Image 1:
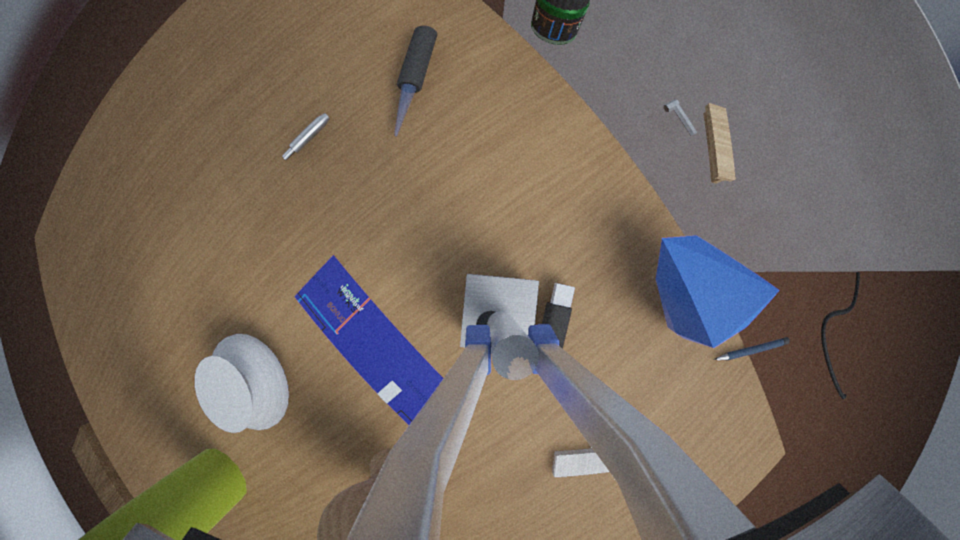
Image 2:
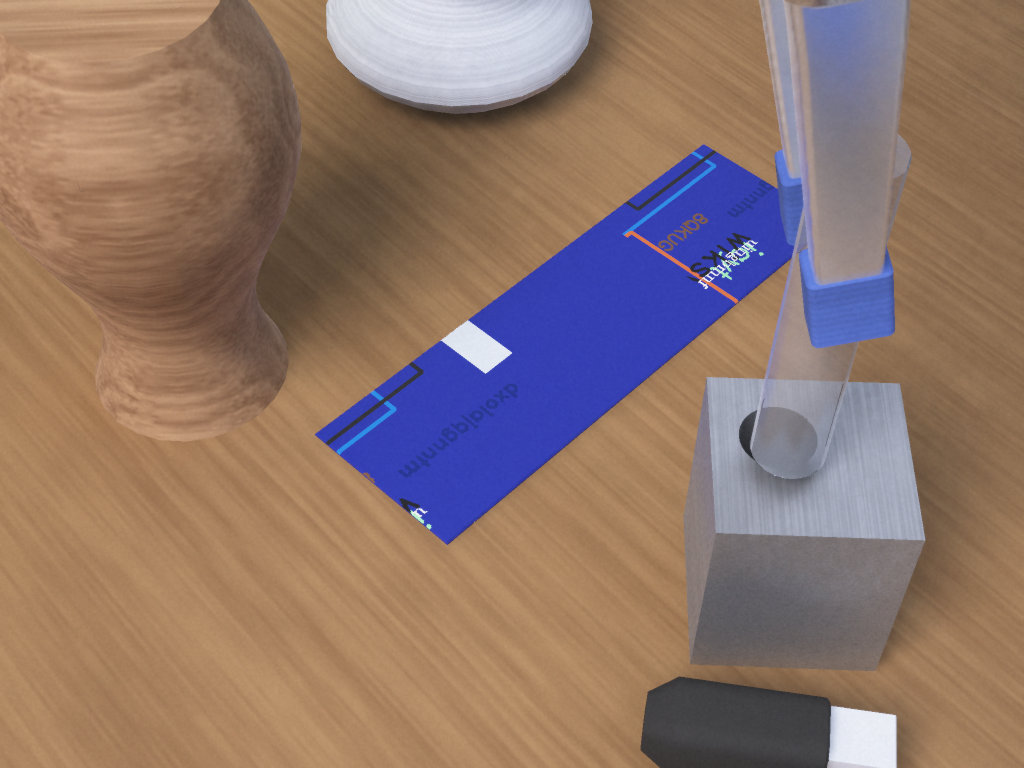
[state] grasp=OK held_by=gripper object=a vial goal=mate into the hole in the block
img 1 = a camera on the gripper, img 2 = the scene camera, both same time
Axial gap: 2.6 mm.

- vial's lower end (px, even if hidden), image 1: (501, 324)
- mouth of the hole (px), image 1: (490, 325)
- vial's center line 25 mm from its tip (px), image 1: (504, 331)
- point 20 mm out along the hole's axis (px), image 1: (492, 331)
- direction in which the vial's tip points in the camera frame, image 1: [0.00, 0.02, 1.00]
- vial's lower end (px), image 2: (787, 451)
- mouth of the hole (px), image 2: (778, 437)
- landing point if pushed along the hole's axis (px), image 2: (785, 459)
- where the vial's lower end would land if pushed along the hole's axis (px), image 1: (500, 324)

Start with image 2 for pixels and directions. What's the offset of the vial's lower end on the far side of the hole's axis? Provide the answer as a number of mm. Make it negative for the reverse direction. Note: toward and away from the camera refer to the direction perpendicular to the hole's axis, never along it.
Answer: -5.2

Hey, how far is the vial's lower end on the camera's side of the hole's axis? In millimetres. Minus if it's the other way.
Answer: 5.2

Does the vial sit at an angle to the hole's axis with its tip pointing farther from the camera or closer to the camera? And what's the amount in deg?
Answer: 1° closer

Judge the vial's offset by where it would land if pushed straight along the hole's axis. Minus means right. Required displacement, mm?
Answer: 2.5 mm

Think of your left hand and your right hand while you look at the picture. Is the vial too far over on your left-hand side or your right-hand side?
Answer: It's too far over on the right-hand side.

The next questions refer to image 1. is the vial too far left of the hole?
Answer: no

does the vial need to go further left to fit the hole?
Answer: yes
